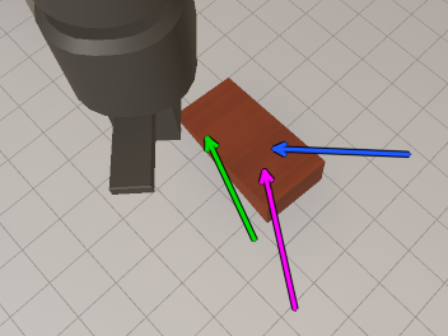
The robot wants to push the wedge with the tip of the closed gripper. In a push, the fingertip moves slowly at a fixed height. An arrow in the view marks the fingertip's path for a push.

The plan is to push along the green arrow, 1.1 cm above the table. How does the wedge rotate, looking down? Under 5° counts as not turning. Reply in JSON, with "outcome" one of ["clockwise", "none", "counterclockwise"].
{"outcome": "clockwise"}
